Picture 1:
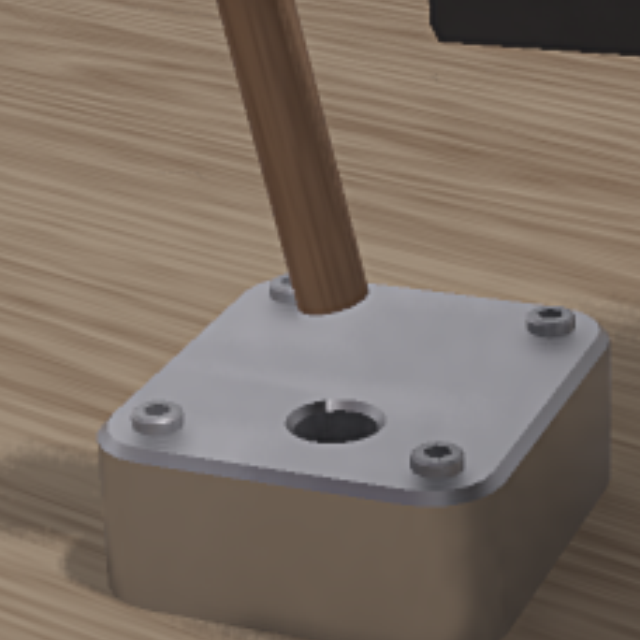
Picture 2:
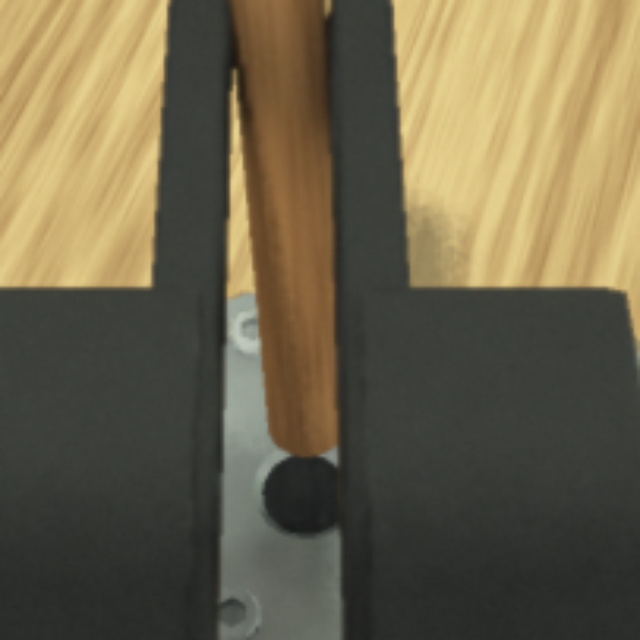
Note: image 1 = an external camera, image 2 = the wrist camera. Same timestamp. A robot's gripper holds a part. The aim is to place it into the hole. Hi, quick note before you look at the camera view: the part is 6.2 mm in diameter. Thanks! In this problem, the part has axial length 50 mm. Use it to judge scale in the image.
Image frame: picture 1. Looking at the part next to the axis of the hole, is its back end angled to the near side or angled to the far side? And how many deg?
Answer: 1° to the far side
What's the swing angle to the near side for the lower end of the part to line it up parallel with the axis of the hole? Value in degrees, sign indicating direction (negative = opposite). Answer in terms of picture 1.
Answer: -1
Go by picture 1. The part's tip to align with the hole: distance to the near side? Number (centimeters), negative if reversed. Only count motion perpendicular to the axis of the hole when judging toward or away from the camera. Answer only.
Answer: -0.01
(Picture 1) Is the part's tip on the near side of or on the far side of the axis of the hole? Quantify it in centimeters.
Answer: 0.01 cm to the near side
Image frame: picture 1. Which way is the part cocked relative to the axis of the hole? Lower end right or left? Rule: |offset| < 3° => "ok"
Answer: right
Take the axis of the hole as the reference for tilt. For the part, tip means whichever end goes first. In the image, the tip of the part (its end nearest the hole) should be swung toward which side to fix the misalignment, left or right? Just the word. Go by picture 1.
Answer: left
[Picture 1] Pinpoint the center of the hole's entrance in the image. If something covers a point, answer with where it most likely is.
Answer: x=335, y=421
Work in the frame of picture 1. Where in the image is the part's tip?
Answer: x=333, y=299
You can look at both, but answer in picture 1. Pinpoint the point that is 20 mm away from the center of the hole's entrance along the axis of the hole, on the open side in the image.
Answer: x=326, y=201
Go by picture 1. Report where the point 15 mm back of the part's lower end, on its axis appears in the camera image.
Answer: x=290, y=133
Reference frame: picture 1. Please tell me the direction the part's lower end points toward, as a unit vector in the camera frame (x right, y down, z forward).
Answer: [0.24, 0.92, 0.32]
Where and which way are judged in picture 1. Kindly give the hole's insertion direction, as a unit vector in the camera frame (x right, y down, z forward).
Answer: [0.04, 0.94, 0.34]
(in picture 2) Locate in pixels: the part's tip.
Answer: x=307, y=424
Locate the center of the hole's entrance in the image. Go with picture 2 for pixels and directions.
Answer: x=305, y=489
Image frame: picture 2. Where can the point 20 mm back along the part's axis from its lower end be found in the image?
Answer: x=294, y=237
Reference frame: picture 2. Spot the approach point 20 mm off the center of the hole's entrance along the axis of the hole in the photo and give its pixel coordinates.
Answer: x=308, y=362
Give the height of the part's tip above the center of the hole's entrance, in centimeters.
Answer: 1.13
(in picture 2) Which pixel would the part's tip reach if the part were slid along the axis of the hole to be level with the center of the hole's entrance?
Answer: x=305, y=492
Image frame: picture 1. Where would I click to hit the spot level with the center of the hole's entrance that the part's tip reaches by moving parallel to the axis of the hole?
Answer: x=338, y=421
